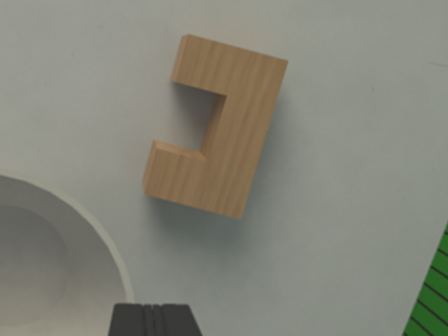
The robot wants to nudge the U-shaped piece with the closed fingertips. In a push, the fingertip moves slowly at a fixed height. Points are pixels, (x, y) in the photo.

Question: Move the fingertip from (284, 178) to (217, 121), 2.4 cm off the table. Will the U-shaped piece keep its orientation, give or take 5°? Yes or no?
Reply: Yes
